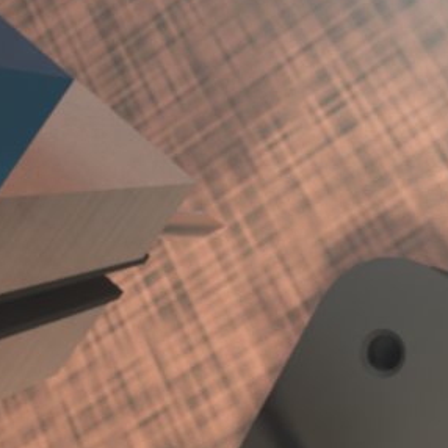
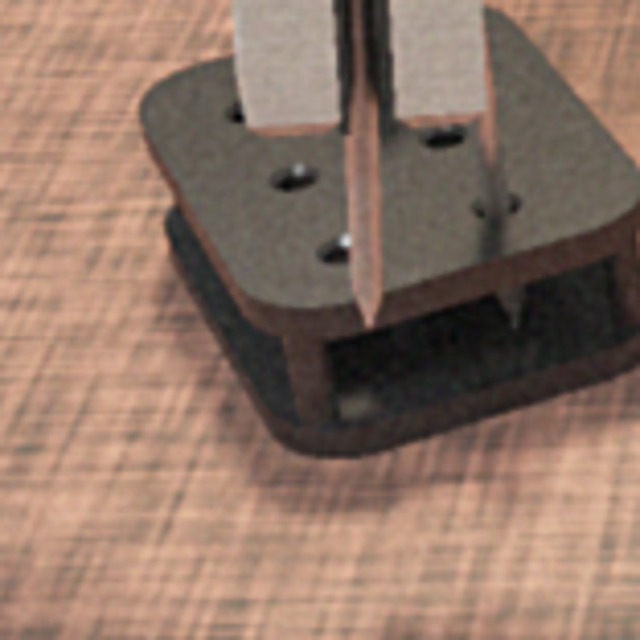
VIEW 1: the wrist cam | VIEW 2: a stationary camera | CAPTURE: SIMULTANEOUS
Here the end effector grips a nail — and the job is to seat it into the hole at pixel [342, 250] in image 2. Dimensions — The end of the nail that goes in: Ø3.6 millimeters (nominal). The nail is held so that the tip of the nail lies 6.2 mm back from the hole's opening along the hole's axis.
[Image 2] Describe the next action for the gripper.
Swing the nail's tail end 7 degrees left, pivoting on its tip. Move the nail 1.5 mm left and 27.4 mm away from the camera. Then guide it straight in.
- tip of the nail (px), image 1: (222, 226)
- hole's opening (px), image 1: (382, 353)
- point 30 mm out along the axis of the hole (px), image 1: (291, 367)
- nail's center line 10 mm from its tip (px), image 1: (178, 224)
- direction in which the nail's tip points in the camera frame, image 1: [0.32, 0.09, 0.94]
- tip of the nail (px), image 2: (369, 325)
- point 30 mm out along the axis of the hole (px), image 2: (301, 34)
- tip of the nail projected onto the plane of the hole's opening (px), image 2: (378, 370)
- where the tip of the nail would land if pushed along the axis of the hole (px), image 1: (244, 231)
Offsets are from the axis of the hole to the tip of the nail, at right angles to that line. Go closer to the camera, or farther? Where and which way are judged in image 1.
Closer.
